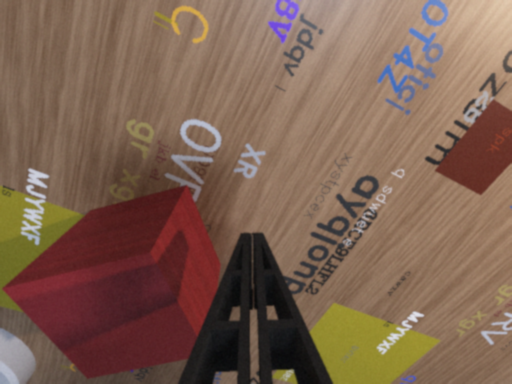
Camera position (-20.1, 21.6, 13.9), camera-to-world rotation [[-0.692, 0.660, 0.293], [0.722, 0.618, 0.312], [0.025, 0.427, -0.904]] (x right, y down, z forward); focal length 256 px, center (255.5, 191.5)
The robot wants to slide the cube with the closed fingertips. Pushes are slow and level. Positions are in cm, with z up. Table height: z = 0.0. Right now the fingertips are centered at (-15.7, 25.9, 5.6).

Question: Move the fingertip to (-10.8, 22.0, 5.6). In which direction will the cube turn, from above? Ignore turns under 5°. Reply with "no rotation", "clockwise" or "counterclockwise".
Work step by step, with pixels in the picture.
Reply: The push goes from (252, 242) to (98, 260).
In the picture, it goes mostly left.
The center of mass is at (141, 273). Projected to the push's height, it's at (120, 312).
The push's line passes above the center of mass.
Pushing left, above the center of mass, turns it counterclockwise.
Answer: counterclockwise
